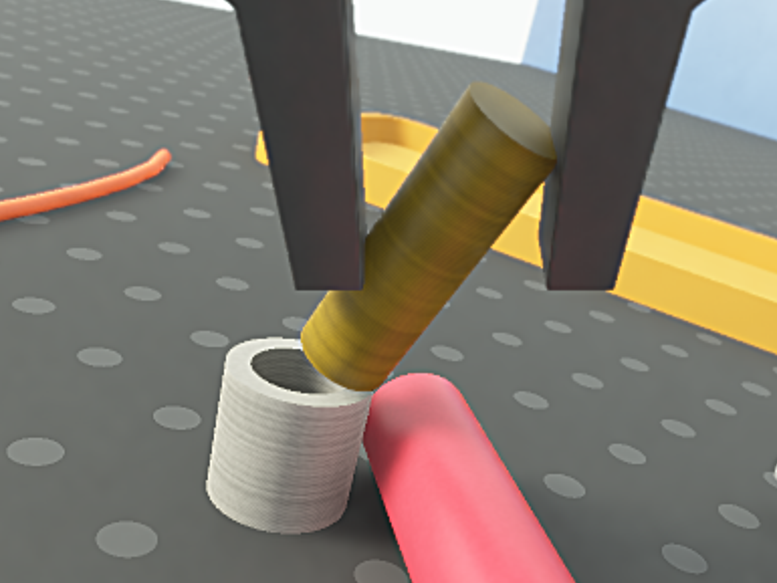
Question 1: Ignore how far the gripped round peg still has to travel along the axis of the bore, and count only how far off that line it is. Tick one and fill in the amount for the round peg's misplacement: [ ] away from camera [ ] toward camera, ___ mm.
Away from camera, 1.5 mm

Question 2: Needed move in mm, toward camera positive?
1.5 mm

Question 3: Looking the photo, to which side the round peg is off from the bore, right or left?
Right

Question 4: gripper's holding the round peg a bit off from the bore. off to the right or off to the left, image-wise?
to the right

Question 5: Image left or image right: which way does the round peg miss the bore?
Image right

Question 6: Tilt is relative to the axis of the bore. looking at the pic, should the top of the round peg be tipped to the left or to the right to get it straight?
left

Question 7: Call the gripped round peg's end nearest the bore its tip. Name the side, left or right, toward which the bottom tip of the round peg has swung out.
left

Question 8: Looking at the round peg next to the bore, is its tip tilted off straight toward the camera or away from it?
Its tip is tilted off away from the camera.
